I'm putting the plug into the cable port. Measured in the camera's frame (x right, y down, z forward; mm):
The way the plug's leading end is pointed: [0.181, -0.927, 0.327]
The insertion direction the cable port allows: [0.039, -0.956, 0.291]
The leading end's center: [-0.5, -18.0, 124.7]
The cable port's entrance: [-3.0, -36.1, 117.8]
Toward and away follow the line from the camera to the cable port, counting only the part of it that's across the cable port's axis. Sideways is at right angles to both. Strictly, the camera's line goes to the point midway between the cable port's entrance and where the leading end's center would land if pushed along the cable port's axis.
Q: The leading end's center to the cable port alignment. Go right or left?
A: left
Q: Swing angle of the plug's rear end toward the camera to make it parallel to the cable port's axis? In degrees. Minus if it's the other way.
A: -2
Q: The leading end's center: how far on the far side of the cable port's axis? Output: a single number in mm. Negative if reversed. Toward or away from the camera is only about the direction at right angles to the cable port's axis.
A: 11.8
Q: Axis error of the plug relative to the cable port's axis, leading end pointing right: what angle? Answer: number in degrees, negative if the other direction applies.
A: 8
